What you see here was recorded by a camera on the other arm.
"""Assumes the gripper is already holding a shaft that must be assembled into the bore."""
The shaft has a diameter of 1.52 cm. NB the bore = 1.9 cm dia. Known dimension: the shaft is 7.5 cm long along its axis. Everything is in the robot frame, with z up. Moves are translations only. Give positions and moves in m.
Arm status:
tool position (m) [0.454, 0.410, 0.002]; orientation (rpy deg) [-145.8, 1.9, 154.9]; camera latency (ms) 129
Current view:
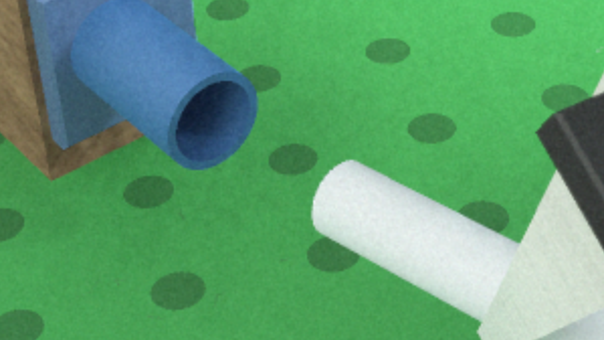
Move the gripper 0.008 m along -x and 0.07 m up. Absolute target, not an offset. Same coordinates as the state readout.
[0.446, 0.410, 0.072]
